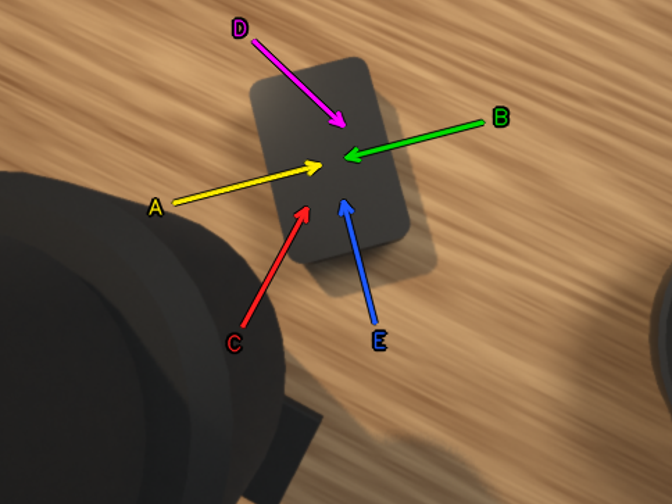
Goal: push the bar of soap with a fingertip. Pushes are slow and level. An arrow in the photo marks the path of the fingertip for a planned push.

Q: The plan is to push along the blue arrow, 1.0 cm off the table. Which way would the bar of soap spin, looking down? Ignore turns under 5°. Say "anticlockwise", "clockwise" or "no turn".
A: no turn
